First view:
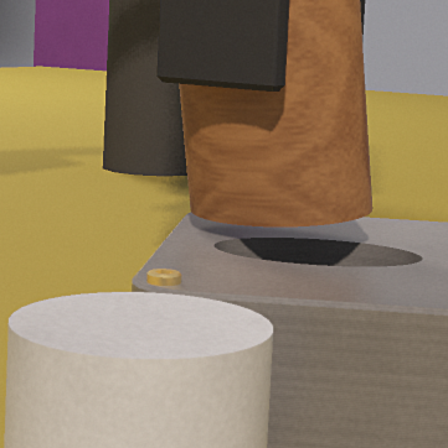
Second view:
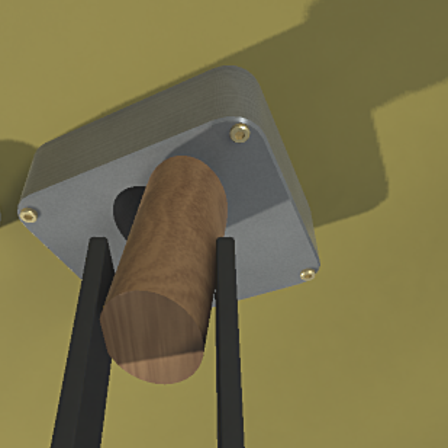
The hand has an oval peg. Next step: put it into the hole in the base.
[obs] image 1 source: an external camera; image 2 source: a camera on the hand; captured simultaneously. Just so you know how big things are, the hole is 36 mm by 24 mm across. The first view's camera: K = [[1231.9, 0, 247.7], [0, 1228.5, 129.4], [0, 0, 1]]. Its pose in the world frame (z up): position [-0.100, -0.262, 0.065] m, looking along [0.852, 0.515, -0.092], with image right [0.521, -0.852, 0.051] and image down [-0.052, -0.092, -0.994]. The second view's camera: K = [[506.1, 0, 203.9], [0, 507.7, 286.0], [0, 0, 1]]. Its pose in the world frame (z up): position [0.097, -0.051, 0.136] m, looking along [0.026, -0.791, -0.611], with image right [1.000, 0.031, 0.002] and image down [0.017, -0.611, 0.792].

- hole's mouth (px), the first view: (317, 251)
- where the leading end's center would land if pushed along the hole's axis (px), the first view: (278, 234)
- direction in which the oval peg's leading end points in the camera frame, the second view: [0.14, -0.74, 0.65]
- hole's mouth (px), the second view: (158, 228)
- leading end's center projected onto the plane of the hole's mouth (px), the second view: (186, 197)
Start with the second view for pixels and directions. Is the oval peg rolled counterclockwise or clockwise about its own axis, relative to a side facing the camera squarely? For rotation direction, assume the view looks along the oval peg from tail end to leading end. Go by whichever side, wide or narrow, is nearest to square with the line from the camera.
counterclockwise
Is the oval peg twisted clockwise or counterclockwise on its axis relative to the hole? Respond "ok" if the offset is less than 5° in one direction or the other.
clockwise
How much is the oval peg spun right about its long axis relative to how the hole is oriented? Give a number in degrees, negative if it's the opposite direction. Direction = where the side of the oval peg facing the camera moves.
+25
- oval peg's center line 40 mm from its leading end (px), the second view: (157, 319)
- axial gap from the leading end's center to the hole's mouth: 0.5 cm
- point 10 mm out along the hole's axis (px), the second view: (156, 252)
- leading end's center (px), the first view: (279, 208)
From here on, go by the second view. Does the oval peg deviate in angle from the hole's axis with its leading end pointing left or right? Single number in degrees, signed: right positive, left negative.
+9
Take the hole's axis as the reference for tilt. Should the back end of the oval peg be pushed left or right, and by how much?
Right, 9°
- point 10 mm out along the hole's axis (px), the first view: (320, 194)
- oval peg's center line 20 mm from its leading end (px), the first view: (271, 101)
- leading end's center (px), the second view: (186, 209)
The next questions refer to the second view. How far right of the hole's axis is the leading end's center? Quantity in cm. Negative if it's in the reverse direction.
+0.8
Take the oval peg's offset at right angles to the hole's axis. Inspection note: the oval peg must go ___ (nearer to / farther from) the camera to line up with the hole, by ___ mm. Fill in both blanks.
Farther from, 13 mm
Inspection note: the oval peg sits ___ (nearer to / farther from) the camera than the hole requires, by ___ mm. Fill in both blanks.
Nearer to, 13 mm
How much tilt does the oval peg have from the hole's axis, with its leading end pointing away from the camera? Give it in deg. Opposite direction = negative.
+3
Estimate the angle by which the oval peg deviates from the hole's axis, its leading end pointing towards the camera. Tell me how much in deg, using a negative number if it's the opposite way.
-3
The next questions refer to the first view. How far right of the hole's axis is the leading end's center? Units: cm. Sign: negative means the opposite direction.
-0.7
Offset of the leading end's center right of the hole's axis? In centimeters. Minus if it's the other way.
-0.7
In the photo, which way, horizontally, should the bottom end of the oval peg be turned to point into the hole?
Left
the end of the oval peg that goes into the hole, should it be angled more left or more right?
left
